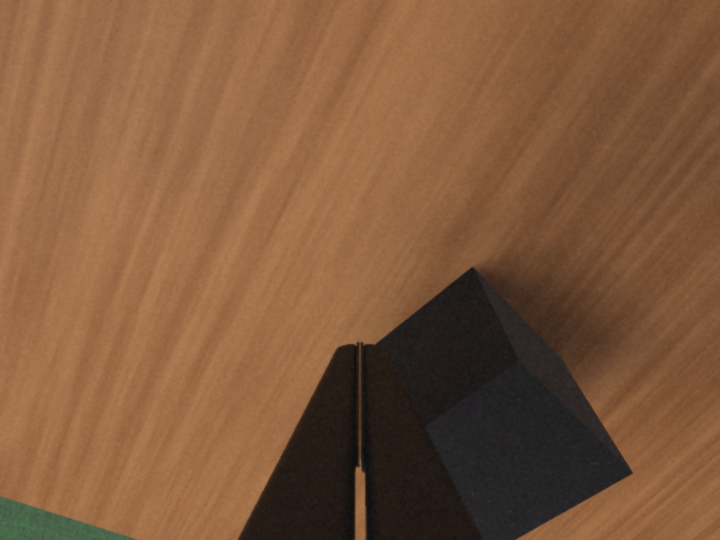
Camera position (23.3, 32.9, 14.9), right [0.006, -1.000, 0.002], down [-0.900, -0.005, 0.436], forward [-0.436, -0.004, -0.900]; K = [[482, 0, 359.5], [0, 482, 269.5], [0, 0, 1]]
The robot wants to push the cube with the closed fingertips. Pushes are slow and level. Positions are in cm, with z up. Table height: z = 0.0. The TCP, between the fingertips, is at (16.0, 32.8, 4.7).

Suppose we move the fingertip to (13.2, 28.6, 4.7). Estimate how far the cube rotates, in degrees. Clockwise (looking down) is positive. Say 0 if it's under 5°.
26

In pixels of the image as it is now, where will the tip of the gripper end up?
(510, 436)

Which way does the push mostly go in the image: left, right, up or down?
right

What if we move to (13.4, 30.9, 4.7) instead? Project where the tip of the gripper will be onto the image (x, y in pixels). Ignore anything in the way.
(427, 429)
